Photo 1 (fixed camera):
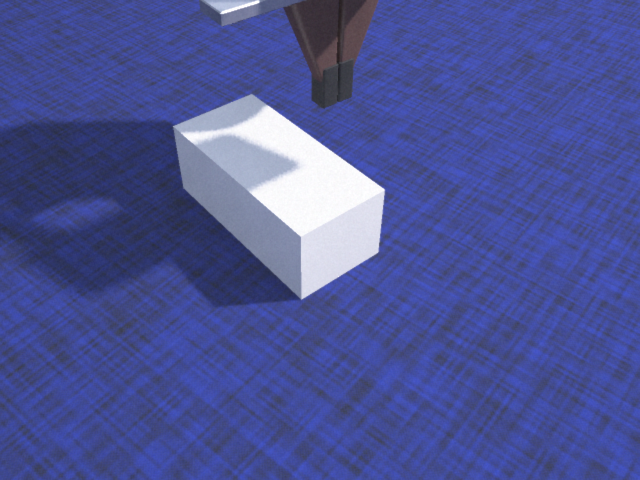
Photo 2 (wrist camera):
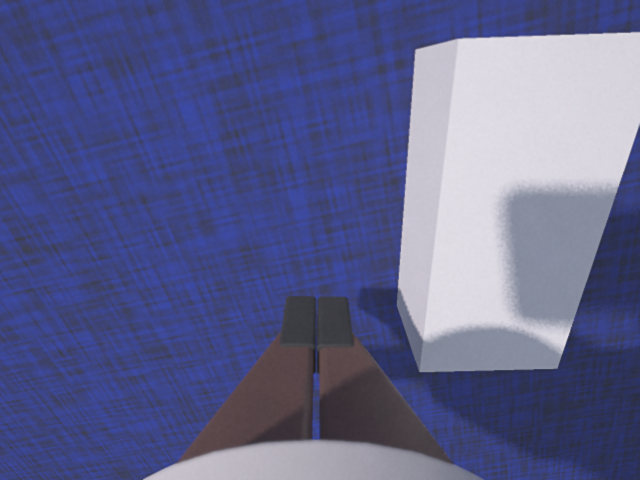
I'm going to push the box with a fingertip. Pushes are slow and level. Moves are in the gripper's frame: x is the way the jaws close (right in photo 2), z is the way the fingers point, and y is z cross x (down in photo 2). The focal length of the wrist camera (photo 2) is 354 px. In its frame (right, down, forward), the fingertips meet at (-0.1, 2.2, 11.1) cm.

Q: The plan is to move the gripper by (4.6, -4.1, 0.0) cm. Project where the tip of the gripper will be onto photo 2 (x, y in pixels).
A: (490, 182)

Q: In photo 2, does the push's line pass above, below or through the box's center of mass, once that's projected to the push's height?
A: Above it

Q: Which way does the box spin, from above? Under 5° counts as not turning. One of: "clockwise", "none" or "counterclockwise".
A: clockwise

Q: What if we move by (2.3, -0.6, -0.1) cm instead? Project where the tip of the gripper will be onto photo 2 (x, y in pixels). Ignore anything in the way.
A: (394, 294)

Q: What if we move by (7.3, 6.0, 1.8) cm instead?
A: (484, 399)
